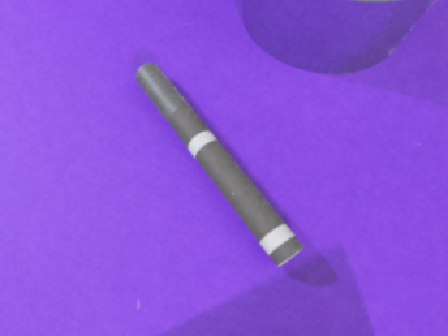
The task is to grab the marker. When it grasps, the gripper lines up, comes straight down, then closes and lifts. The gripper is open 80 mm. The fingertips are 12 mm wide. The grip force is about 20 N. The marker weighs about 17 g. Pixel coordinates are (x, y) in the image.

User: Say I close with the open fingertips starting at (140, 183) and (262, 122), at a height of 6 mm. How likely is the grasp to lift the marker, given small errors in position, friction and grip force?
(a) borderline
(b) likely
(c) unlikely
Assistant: b
